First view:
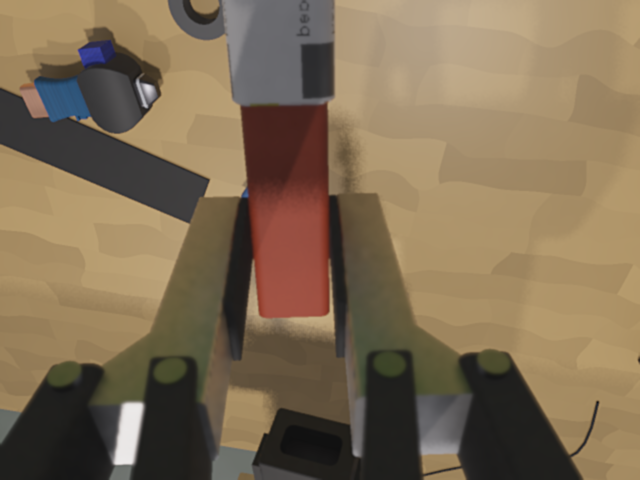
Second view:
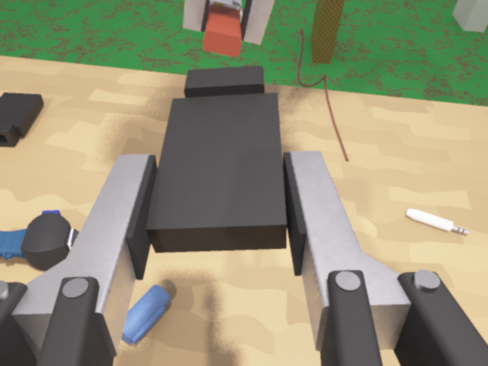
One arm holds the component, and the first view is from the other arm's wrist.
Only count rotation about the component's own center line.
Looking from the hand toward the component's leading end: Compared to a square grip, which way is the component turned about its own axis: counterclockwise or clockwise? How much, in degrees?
4° counterclockwise
